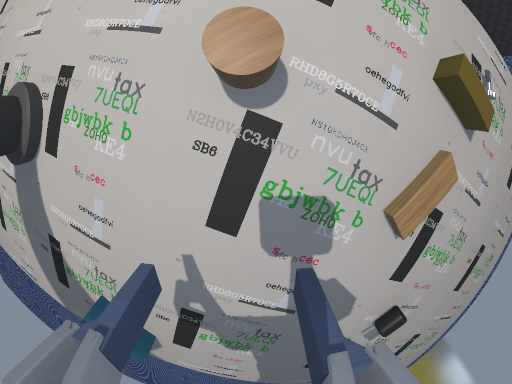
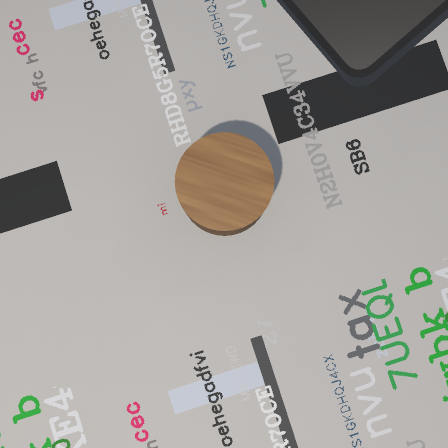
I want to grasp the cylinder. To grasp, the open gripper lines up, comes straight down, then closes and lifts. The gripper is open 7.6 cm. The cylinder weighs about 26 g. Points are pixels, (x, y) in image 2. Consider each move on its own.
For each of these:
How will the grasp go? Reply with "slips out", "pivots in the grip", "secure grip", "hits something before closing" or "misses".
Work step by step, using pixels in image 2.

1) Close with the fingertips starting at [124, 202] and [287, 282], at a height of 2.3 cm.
Way in: clear.
The fingers overlap it by 1.1 cm from their tips.
They meet a corner or a slope.
That's too steep for friction to hold.
Answer: slips out

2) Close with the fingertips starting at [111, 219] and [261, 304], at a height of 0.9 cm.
Way in: clear.
Between the pads: nothing. They close 0.6 cm to the side of it.
Answer: misses

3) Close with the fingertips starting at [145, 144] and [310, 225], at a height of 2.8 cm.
Way in: clear.
The fingers overlap it by 0.6 cm from their tips.
Width at the pads: 3.9 cm
Once gripped, the pads press on it head-on.
Weight: about 26 g
Center of mass: [224, 187], 0.0 cm horizontally from the middle of where it's gripped
The pads can hold that.
Answer: secure grip

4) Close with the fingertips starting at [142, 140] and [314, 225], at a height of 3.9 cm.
Way in: clear.
Between the pads: nothing. They close 0.4 cm short of it.
Answer: misses

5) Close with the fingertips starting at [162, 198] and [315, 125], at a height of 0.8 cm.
Way in: clear.
The fingers overlap it by 2.6 cm from their tips.
Width at the pads: 3.9 cm
Once gripped, the pads press on it head-on.
Weight: about 26 g
Center of mass: [224, 187], 0.9 cm horizontally from the middle of where it's gripped
The pads can hold that.
Answer: secure grip
